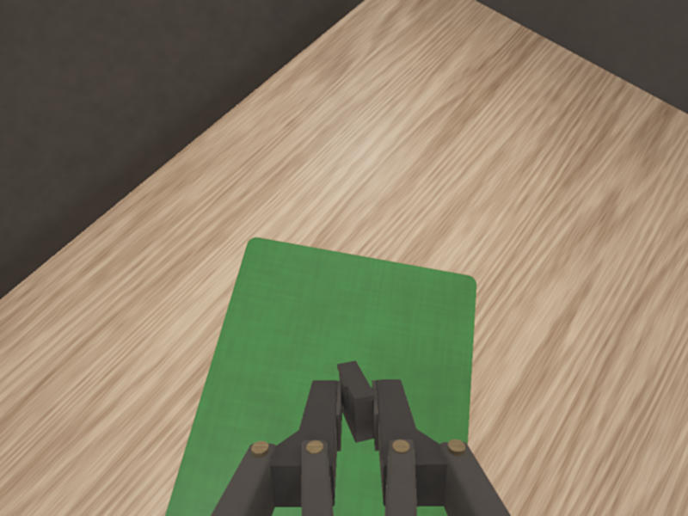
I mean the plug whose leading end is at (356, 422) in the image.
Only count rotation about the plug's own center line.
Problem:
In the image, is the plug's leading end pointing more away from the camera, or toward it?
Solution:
away
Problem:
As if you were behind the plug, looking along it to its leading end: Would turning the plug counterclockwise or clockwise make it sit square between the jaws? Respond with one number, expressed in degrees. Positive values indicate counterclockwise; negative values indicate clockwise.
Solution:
-17
